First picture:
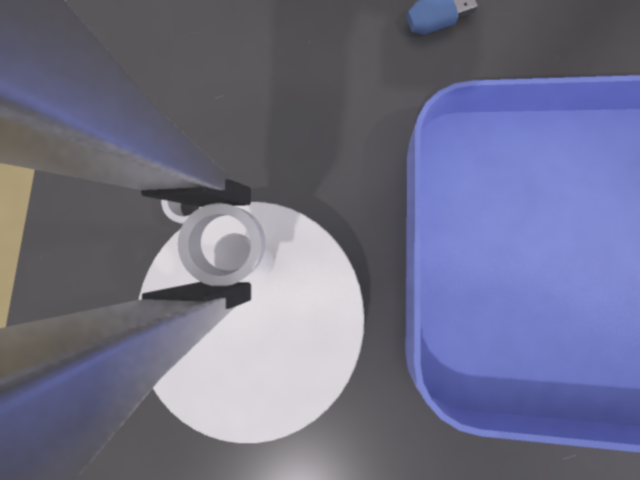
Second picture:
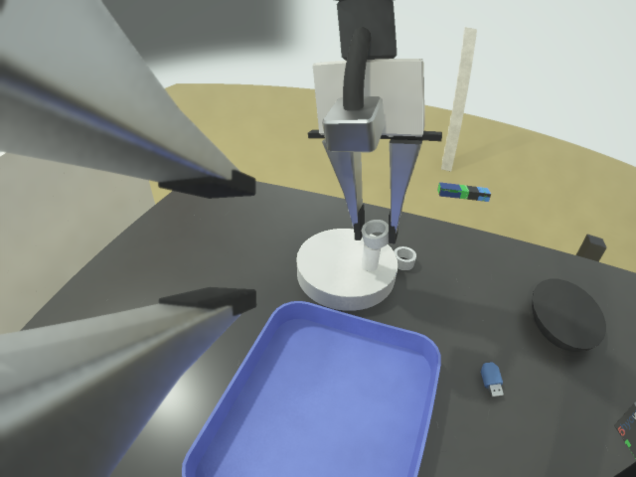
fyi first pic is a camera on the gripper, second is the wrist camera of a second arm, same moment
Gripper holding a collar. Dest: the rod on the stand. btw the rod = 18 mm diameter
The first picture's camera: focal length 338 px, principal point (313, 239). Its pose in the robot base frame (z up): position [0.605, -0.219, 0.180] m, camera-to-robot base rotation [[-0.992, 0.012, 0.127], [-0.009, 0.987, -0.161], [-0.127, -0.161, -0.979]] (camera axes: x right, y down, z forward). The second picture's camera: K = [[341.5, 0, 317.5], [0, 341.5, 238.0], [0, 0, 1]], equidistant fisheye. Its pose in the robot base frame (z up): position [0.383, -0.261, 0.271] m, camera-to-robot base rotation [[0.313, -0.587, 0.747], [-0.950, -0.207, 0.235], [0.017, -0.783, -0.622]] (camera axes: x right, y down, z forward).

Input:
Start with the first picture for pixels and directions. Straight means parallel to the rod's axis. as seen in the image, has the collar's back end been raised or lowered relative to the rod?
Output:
it's been lowered.
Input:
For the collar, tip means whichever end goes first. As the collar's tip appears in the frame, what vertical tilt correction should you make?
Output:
Tip tilted down
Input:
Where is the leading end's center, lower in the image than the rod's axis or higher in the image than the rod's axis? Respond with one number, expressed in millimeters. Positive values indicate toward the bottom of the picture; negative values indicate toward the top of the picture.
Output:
-3.8
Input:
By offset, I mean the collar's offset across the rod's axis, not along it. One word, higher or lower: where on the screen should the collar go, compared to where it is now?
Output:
lower
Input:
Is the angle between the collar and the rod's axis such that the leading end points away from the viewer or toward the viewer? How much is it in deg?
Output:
away, 13°
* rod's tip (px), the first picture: (232, 255)
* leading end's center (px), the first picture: (228, 243)
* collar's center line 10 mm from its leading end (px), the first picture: (222, 244)
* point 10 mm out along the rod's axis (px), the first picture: (222, 251)
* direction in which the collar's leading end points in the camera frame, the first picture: [-0.04, -0.04, 1.00]
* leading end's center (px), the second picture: (376, 239)
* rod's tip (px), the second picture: (372, 243)
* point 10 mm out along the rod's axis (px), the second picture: (373, 236)
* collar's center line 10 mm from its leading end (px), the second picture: (375, 231)
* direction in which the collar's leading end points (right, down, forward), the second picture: [0.22, 0.70, 0.68]
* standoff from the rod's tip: 8.3 mm
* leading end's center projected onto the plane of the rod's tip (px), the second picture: (375, 245)
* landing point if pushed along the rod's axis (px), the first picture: (236, 246)
